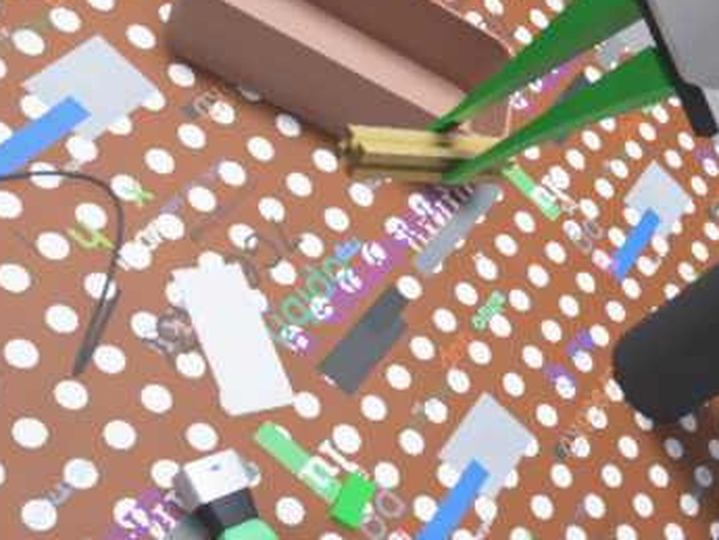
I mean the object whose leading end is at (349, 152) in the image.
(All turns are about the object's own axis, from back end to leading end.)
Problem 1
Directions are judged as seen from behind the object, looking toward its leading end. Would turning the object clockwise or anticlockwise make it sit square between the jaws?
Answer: anticlockwise
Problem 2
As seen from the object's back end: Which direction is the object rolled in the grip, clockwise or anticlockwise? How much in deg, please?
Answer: 19° clockwise
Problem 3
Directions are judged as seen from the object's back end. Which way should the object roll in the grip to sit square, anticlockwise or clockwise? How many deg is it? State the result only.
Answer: 19° anticlockwise
